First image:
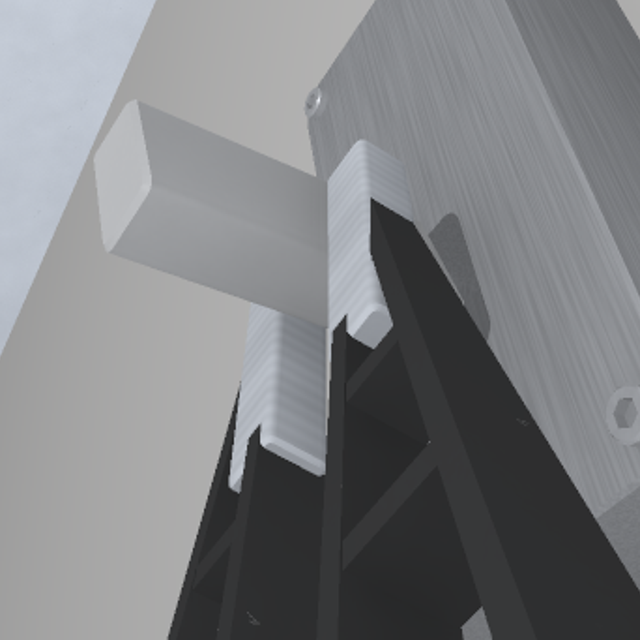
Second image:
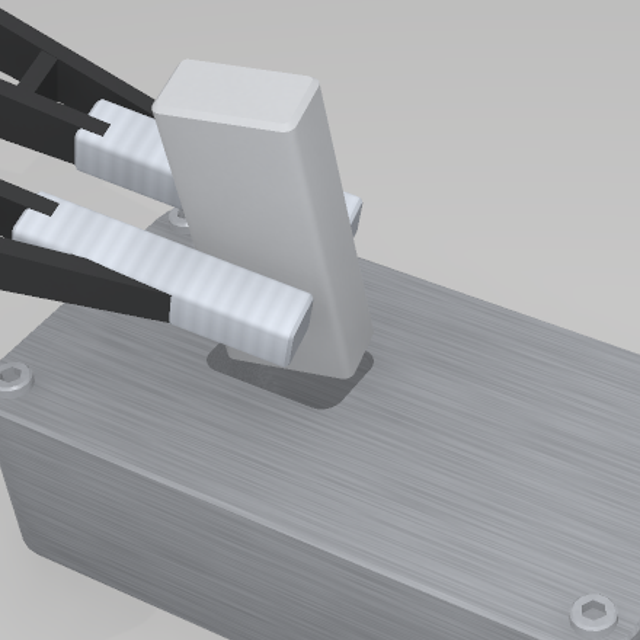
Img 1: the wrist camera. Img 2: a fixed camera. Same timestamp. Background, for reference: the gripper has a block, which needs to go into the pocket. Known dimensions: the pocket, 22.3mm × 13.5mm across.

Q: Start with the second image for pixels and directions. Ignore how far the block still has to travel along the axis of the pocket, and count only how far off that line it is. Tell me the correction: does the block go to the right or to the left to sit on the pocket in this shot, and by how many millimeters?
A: To the left, 1.9 millimeters

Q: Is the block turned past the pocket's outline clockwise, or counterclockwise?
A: counterclockwise

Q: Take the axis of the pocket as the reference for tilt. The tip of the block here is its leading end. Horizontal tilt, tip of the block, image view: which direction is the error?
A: Right

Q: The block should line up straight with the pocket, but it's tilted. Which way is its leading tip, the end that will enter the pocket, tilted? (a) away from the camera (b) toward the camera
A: a

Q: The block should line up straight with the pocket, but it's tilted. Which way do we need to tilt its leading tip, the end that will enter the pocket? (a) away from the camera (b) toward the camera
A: b
